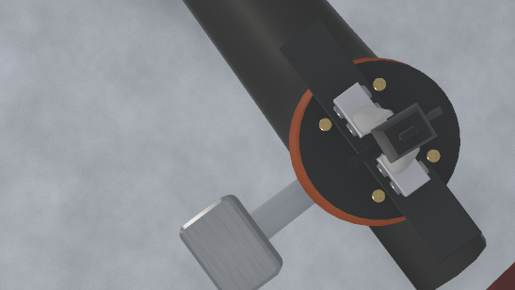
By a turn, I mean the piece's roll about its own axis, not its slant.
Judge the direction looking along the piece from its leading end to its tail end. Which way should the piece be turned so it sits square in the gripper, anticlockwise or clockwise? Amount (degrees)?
5° anticlockwise
